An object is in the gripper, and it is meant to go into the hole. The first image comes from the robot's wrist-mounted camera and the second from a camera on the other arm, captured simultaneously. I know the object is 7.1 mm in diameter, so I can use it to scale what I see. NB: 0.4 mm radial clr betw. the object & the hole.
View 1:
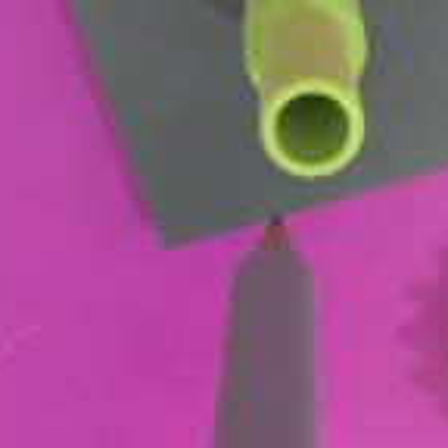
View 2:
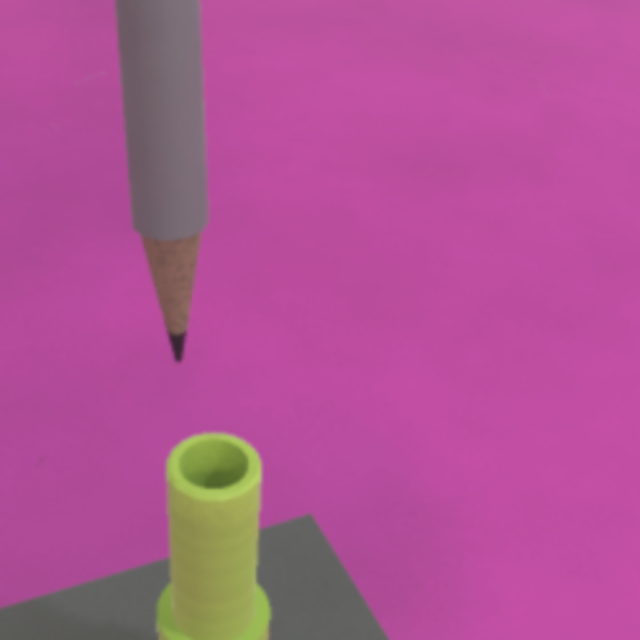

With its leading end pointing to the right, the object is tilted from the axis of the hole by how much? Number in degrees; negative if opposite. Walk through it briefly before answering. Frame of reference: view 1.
Leading end at [276, 220]
30 mm back along its center line: [269, 360]
If it were straight, that would be at [280, 383]
The difference has a component of 9.1 px to the left
At about 13.53 px/mm, that's 9.1 / 13.53 = 0.7 mm
Its tail end leans asin(0.7 / 30) = 1° that way, so its leading end points to the right
So: 1

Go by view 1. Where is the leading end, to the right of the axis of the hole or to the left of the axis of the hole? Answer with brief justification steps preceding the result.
Leading end at [276, 220], hole at [311, 129]
Gap along the axis ≈ 17.5 mm
Pushed straight in, it lands at [275, 151]
Its miss has a component of 38.0 px to the left
Scale that way ≈ 9.68 px/mm
Offset = 38.0 / 9.68 = 3.9 mm
So: Left

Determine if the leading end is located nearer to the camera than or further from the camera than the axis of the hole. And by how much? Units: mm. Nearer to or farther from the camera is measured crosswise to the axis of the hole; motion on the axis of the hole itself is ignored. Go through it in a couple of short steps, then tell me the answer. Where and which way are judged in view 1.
View 1: leading end at [276, 220], hole at [311, 129]
View 2: leading end at [178, 360], hole at [213, 463]
Let g be the gap along the axis, d the offset away from view 1's camera, and s the offset to the right in view 1
s ≈ -3.9 mm
In view 1 it looks 8.0 mm out along the axis: 0.34 g + 0.94 d + 0.04 s = 8.0
In view 2 it looks 10.3 mm out along the axis: 0.7 g - 0.71 d + 0.1 s = 10.3
Solving: g = 17.6 mm, d = 2.3 mm
So: Further, 2.3 mm

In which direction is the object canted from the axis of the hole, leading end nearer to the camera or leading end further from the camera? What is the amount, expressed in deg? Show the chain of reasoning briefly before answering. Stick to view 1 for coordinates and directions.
If it were straight, the object would be seen about 24° from end-on
It's seen about 20° from end-on
Its tail end leans 24 - 20 = 4° nearer to the camera, so its leading end points further from the camera
So: Further, 4°

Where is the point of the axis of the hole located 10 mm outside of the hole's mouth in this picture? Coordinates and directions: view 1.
[315, 165]

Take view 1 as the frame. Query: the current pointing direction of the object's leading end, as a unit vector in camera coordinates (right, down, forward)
[0.04, -0.39, 0.92]

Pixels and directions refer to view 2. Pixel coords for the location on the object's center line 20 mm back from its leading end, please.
[168, 184]

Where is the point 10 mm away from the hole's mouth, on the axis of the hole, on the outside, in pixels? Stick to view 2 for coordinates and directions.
[214, 397]

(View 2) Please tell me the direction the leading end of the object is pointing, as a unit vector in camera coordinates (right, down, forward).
[0.03, 0.75, 0.67]

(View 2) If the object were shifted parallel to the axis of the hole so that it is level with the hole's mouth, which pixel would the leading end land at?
[181, 481]
